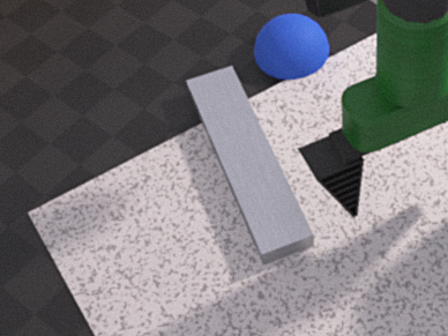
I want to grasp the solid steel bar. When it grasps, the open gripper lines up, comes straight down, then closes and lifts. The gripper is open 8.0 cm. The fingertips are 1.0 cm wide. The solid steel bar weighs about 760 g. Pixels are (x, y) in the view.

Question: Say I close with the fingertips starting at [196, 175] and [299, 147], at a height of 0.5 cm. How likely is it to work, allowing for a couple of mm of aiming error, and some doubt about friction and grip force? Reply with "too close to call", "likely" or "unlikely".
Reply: likely
